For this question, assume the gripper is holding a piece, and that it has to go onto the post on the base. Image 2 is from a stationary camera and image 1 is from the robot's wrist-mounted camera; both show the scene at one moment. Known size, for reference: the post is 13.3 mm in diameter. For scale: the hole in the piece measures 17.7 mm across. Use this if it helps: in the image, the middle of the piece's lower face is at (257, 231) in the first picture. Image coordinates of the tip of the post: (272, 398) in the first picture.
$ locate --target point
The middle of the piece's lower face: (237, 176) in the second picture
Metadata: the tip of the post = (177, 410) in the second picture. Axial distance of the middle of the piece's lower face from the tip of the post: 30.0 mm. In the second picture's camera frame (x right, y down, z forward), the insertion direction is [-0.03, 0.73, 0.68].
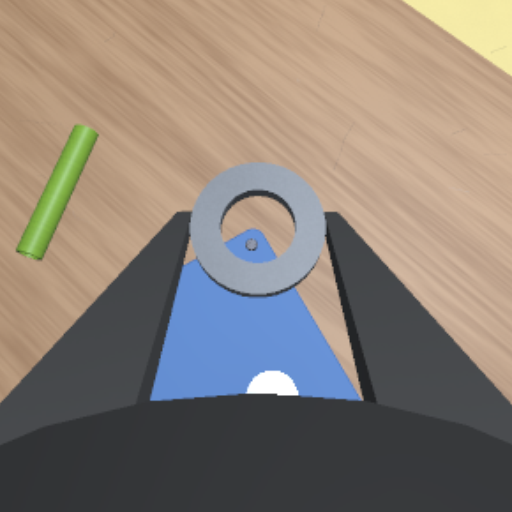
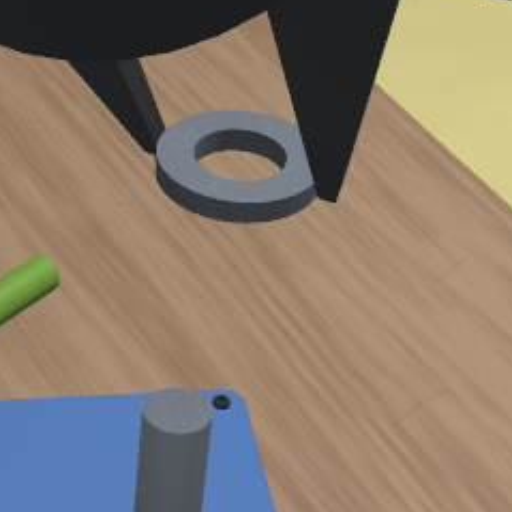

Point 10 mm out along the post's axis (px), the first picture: (272, 395)
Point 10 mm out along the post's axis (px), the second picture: (181, 369)
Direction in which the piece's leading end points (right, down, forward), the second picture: [-0.03, 0.73, 0.68]
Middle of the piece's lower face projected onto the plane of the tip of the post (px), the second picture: (223, 301)
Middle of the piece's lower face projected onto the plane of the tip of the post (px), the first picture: (257, 261)
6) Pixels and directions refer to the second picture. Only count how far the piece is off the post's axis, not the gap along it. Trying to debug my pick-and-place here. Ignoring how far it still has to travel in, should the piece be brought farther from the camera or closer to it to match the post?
Closer
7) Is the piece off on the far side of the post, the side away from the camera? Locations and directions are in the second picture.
Yes
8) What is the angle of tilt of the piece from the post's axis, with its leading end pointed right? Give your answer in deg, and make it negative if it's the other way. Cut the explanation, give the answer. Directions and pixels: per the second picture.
0
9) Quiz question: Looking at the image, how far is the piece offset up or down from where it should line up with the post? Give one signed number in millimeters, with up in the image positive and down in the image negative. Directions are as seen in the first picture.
+35.5 mm
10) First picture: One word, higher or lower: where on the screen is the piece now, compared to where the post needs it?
higher
